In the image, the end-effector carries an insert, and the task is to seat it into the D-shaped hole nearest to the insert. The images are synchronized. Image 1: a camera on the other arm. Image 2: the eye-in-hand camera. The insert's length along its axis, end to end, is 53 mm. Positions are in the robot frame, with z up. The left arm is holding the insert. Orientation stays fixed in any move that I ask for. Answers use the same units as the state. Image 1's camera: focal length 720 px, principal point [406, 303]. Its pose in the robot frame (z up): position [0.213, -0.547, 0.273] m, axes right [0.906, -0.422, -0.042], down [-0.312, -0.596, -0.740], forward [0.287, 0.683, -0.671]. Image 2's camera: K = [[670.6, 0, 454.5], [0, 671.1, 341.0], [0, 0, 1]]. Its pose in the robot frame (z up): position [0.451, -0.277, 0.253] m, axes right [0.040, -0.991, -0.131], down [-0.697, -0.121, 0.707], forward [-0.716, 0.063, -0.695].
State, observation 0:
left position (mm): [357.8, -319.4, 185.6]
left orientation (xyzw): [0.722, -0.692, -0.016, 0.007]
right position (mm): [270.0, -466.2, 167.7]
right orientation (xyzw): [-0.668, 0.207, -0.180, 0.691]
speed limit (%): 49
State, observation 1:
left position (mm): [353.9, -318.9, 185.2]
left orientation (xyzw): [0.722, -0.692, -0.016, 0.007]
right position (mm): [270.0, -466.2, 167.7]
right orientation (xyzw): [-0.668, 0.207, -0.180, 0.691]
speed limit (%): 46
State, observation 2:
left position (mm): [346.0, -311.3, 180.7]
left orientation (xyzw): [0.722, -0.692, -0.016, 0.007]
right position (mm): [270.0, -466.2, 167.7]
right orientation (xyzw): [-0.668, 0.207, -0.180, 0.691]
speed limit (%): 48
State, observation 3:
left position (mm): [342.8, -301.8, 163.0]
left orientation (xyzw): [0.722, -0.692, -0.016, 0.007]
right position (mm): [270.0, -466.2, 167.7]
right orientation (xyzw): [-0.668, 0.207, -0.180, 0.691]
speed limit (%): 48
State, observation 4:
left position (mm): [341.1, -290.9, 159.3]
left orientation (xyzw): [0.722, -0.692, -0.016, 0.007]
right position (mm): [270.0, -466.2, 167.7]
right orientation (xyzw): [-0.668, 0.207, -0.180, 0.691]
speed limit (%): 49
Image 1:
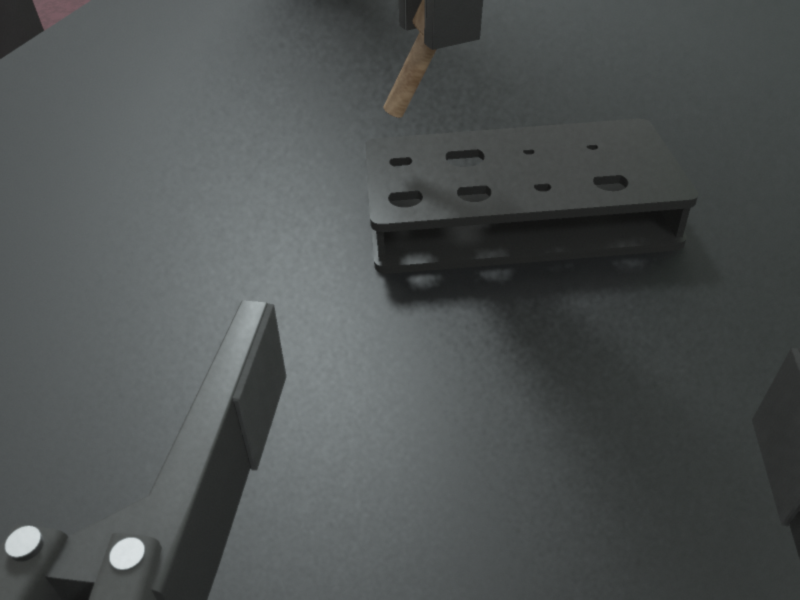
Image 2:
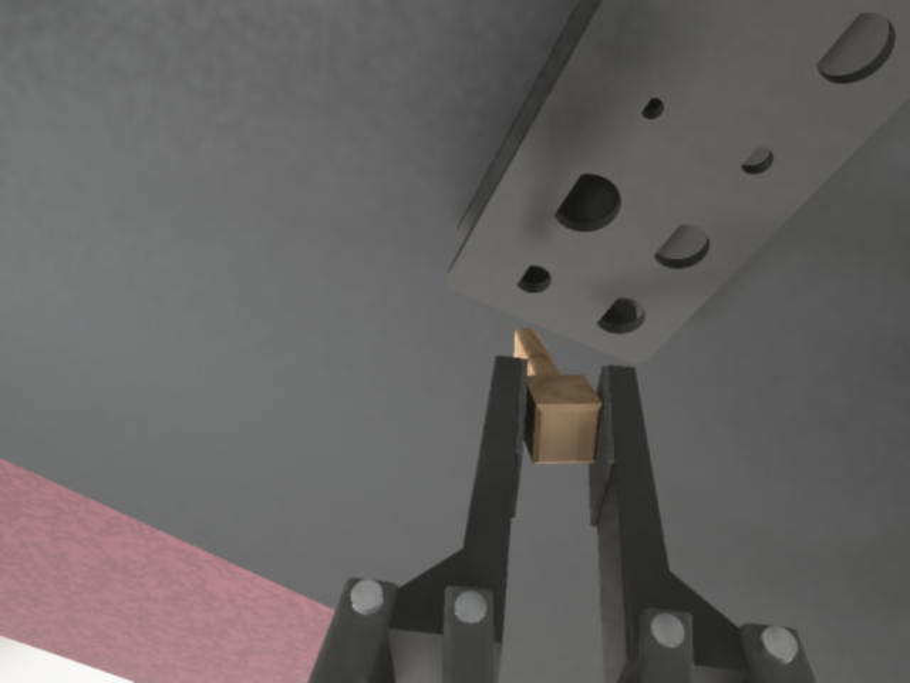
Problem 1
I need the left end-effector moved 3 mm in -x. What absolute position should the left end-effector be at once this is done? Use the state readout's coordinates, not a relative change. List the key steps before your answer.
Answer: Now at [341.1, -290.9, 159.3]
Move by [-3.0, 0.0, 0.0]
x: 341.1 - 3.0 = 338.1
y: -290.9 + 0.0 = -290.9
z: 159.3 + 0.0 = 159.3
Final answer: [338.1, -290.9, 159.3]
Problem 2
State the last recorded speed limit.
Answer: 49%
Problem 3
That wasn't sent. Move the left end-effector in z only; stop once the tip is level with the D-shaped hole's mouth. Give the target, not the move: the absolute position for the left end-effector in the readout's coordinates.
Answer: [341.1, -290.9, 134.6]
